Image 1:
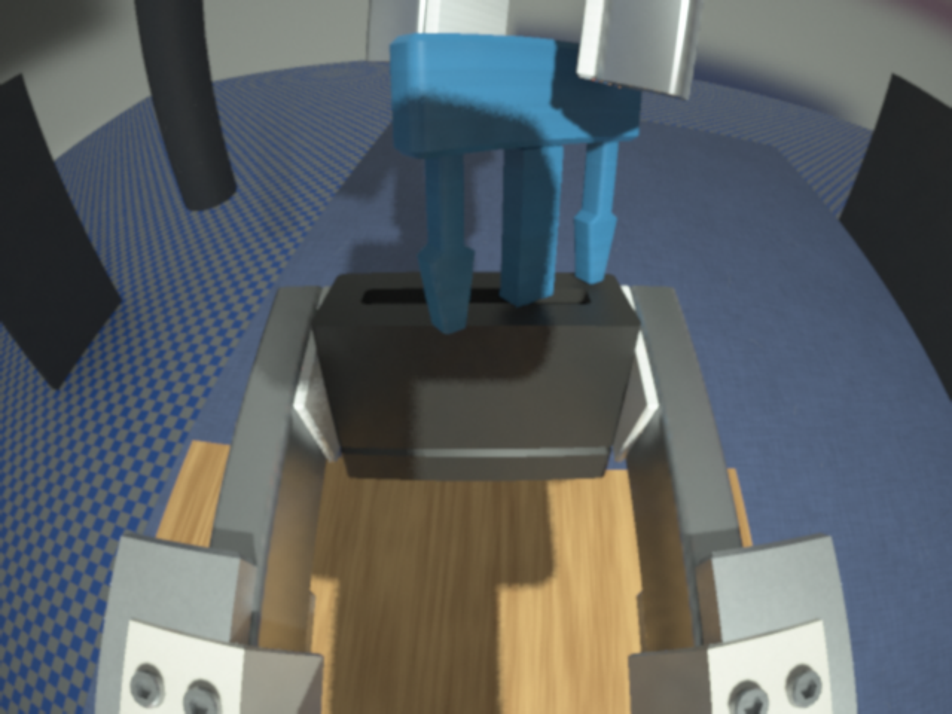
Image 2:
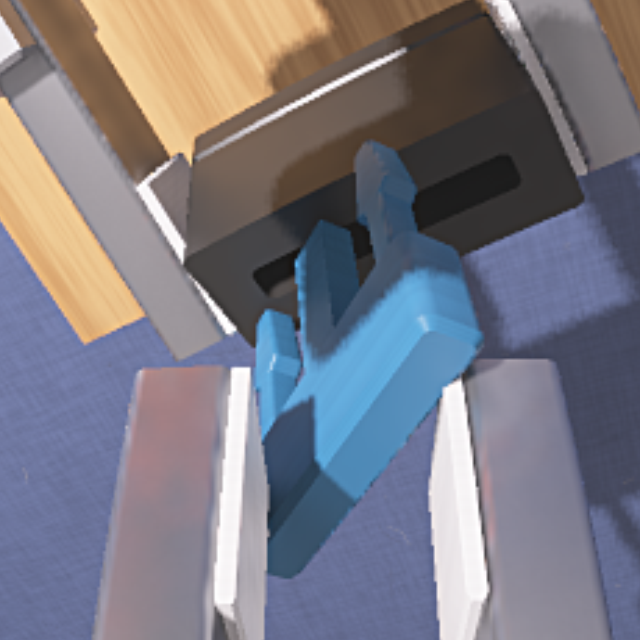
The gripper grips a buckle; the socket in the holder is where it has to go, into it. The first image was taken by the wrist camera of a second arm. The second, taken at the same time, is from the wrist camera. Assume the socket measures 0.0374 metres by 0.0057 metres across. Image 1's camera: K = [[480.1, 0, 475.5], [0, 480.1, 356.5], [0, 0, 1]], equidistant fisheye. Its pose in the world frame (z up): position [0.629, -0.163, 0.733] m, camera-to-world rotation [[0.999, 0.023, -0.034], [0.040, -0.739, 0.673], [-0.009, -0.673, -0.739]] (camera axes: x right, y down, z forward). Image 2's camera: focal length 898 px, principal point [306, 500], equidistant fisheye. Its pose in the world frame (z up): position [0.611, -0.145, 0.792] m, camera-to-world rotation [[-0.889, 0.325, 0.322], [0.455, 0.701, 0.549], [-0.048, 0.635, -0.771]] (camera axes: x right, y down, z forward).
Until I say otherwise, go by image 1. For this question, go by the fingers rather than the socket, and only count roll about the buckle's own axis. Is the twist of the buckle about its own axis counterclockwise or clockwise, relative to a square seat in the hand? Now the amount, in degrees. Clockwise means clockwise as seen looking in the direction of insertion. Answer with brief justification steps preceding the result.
Across its leading end, its midline runs from [437, 328] to [595, 274]
Square in the fingers, that would run from [481, 348] to [557, 262]
So it's rolled about 29° clockwise
Answer: Clockwise, 29°

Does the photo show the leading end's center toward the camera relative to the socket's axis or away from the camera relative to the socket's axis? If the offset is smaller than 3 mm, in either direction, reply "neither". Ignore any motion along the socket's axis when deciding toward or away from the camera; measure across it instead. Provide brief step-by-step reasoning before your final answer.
Image 1: leading end at [526, 297], socket at [475, 295]
Image 2: leading end at [322, 244], socket at [384, 227]
Let g be the gap along the axis, d the offset away from image 1's camera, and s the offset to the right in image 1
s ≈ 8.0 mm
In image 1 it looks -0.4 mm out along the axis: 0.89 g + 0.46 d - 0.03 s = -0.4
In image 2 it looks 0.4 mm out along the axis: 0.57 g + 0.8 d + 0.18 s = 0.4
Solving: g = 0.8 mm, d = -1.9 mm
Answer: neither

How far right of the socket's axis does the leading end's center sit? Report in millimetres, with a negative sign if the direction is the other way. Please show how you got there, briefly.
Leading end at [526, 297], socket at [475, 295]
Gap along the axis ≈ 0.8 mm
Pushed straight in, it lands at [526, 302]
Its miss has a component of 50.4 px right
Scale that way ≈ 6.26 px/mm
Offset = 50.4 / 6.26 = 8.1 mm
Answer: 8.1

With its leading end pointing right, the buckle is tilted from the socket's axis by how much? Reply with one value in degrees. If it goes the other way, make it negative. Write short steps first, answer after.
Leading end at [526, 297]
30 mm back along its center line: [535, 102]
If it were straight, that would be at [535, 102]
The difference has a component of 0.0 px left
At about 7.45 px/mm, that's 0.0 / 7.45 = 0.0 mm
Its tail end leans asin(0.0 / 30) = 0° that way
Answer: 0

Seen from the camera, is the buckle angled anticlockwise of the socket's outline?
Yes

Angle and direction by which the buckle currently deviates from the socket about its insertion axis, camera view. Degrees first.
35° counterclockwise

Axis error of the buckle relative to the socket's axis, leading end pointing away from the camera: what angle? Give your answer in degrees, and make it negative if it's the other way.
0
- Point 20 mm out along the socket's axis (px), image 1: [475, 173]
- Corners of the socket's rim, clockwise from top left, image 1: [365, 288], [586, 288], [593, 304], [358, 304]
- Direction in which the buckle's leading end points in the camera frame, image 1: [0.00, 0.82, 0.57]
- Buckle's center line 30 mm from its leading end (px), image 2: [342, 408]
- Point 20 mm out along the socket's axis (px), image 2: [405, 326]
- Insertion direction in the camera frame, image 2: [-0.06, -0.78, 0.63]
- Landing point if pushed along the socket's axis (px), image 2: [321, 240]
